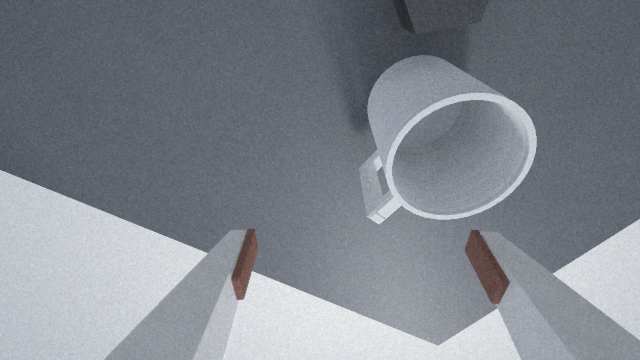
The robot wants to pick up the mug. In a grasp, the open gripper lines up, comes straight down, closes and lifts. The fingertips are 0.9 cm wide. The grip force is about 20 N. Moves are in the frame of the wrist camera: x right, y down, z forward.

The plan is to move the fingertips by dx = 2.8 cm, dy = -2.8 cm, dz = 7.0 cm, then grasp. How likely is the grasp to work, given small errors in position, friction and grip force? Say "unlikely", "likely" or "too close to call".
too close to call

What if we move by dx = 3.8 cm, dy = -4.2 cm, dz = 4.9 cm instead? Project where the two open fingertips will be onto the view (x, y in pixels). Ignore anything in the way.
(353, 135) and (494, 134)
